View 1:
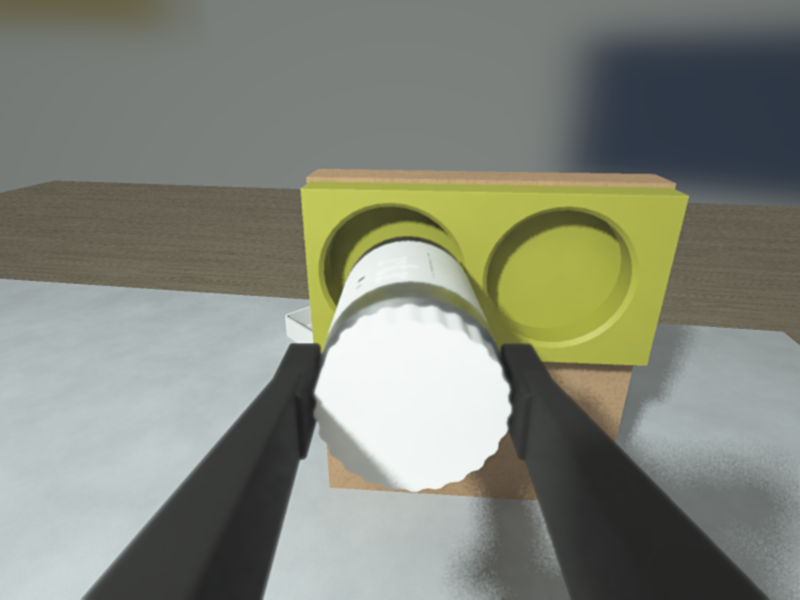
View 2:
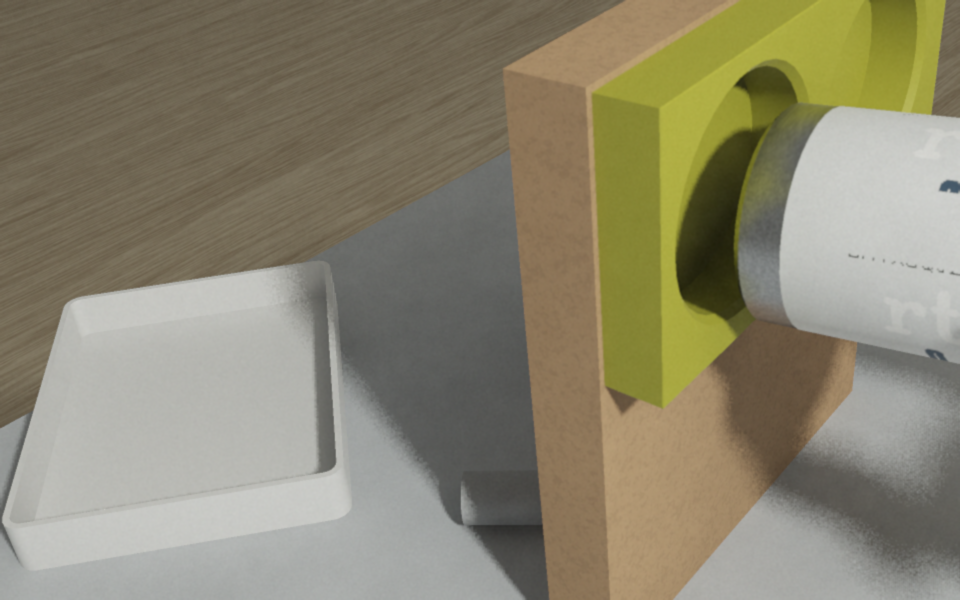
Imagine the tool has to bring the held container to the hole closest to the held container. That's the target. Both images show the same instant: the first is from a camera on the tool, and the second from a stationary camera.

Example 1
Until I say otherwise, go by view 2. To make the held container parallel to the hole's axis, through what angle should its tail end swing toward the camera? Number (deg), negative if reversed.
1.6
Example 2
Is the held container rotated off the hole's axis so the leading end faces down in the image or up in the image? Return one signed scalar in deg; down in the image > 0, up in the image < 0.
6.0
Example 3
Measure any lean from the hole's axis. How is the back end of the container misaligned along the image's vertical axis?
Tilted up
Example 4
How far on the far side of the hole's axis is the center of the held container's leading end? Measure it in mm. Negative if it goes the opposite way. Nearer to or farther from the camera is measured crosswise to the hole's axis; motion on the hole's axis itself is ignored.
10.2
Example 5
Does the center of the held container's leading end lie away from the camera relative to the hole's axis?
Yes
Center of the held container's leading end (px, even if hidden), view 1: (407, 295)
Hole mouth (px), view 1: (391, 276)
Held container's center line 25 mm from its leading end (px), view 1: (408, 316)
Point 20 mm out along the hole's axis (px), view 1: (387, 293)
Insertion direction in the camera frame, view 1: [0.08, -0.41, 0.91]
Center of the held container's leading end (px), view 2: (778, 212)
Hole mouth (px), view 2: (747, 195)
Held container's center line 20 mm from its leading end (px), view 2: (855, 224)
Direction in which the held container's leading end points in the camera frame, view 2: [-0.80, -0.19, 0.56]
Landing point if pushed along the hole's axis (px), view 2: (761, 208)
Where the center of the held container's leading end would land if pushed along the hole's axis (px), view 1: (407, 291)
